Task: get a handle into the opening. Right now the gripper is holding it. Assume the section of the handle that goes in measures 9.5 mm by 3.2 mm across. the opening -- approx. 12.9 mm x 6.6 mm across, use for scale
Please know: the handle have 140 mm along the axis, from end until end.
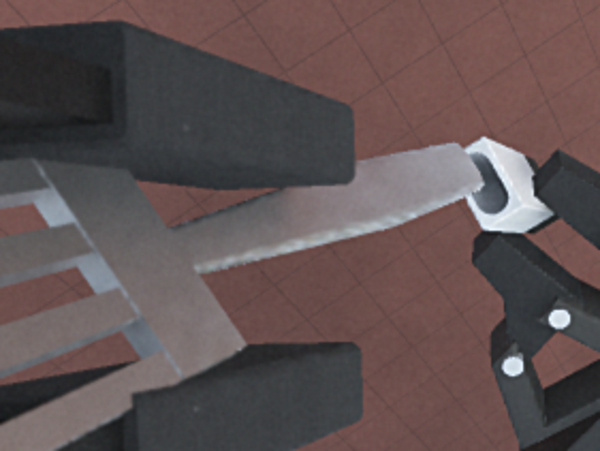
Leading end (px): x=469, y=166
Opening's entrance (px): x=483, y=183
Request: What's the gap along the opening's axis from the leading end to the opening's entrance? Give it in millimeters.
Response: Unclear from nearly end-on: probably 15 to 37 mm. A look from the side would help.
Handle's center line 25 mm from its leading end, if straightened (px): x=427, y=152
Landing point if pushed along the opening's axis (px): x=496, y=174
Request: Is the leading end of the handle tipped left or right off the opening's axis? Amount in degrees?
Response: 1° left
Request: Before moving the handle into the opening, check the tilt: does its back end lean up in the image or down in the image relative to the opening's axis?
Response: Down
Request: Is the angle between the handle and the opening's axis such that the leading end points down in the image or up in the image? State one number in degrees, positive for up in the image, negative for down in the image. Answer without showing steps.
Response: 8
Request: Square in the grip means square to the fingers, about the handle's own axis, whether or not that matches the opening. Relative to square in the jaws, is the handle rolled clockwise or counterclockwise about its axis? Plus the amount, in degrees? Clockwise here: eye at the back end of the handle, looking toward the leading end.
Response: 31° counterclockwise
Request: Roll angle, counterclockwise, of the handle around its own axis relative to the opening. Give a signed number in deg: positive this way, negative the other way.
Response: 2
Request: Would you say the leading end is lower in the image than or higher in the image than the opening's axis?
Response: Higher
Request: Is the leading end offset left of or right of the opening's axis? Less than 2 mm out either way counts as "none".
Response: Right
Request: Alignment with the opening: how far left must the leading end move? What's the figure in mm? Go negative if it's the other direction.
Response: 2.4
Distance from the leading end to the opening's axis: 3.0 mm
